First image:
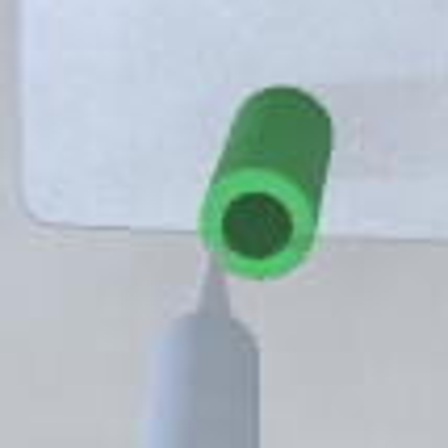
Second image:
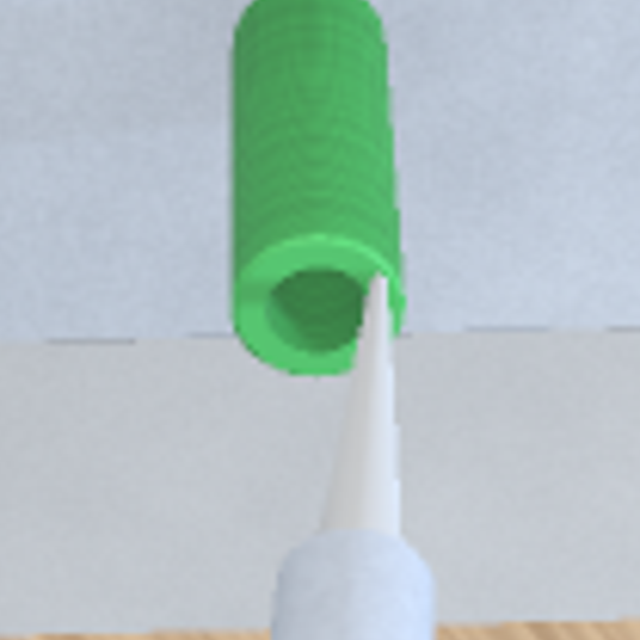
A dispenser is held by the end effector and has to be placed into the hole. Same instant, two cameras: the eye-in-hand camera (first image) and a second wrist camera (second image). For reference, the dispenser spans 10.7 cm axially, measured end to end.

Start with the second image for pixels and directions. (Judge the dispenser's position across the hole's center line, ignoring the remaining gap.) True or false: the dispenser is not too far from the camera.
True
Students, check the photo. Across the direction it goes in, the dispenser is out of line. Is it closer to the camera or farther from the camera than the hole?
Closer
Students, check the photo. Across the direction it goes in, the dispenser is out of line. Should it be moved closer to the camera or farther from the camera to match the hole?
Farther
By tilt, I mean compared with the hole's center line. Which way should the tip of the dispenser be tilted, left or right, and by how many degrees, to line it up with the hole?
Left, 5 degrees
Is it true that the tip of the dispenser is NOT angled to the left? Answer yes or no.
yes
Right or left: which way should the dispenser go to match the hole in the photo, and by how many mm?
Left, 4.1 mm
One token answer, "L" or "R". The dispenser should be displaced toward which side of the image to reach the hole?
L
